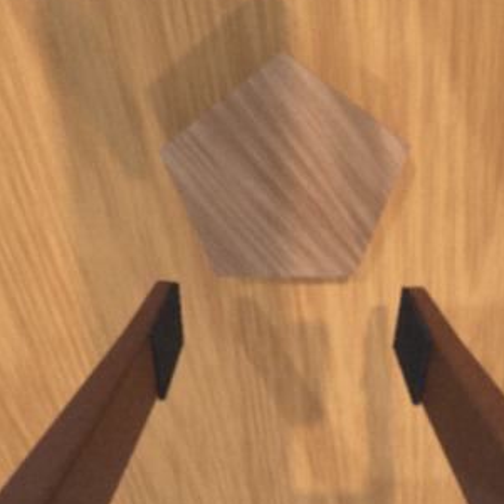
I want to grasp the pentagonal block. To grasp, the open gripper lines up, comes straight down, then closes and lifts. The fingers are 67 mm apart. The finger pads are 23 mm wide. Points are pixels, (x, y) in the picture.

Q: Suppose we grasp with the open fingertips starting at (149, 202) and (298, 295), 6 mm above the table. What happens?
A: It slips out as the fingers close.
